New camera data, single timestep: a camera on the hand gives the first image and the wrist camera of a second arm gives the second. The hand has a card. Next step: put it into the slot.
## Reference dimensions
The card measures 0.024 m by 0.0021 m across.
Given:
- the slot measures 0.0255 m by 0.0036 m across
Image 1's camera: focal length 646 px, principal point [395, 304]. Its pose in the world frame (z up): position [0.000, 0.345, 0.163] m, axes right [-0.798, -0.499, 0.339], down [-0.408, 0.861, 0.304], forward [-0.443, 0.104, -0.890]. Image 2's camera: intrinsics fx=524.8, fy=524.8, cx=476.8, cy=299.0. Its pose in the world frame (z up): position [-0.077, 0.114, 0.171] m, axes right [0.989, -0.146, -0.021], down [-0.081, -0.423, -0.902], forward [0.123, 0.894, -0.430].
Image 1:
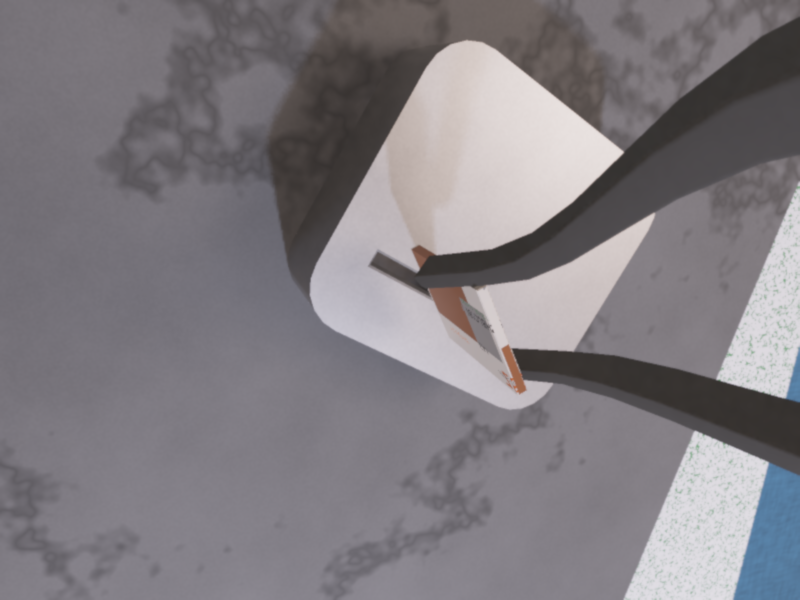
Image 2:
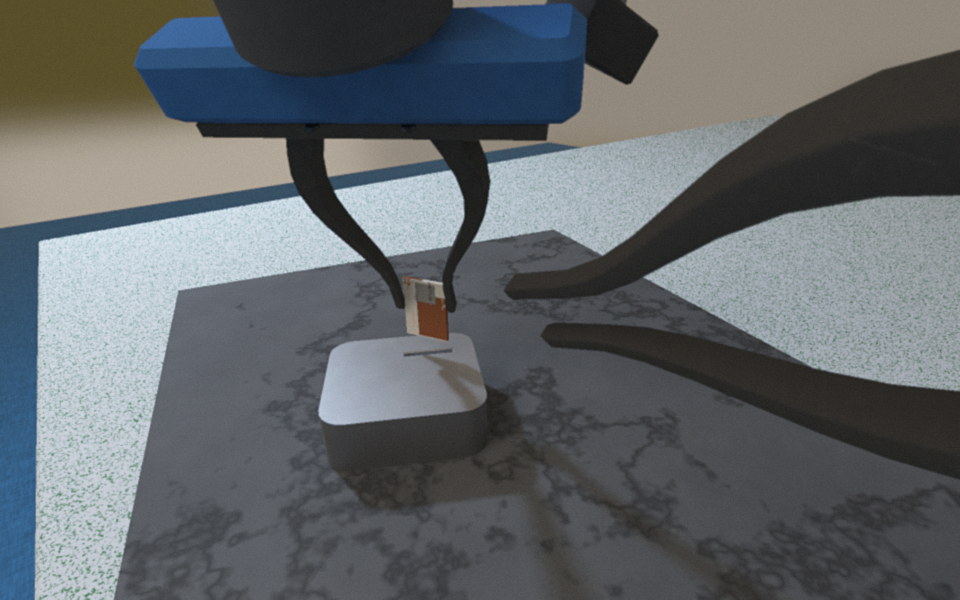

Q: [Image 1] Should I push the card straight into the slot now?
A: Not yet. Roll the card 34° anticlockwise, as seen from its tail end. Then push it straight in.
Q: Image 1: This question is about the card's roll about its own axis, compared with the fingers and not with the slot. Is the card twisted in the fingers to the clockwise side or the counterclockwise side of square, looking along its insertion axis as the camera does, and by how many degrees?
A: the clockwise side, 14 degrees
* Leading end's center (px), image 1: [434, 292]
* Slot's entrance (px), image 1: [418, 282]
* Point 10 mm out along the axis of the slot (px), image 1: [434, 294]
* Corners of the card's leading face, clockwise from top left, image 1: [410, 248], [418, 244], [456, 332], [448, 337]
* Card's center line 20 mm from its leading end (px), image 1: [473, 321]
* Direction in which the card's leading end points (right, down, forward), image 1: [-0.34, -0.30, 0.89]
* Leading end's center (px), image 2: [427, 336]
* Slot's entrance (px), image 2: [428, 352]
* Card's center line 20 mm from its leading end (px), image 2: [425, 302]
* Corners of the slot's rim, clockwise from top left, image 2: [404, 352], [452, 348], [452, 351], [404, 356]
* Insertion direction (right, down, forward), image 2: [0.02, 0.90, 0.43]
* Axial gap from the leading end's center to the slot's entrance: 9.6 mm
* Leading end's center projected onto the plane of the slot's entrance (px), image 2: [429, 352]
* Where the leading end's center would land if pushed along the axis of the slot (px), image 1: [418, 280]
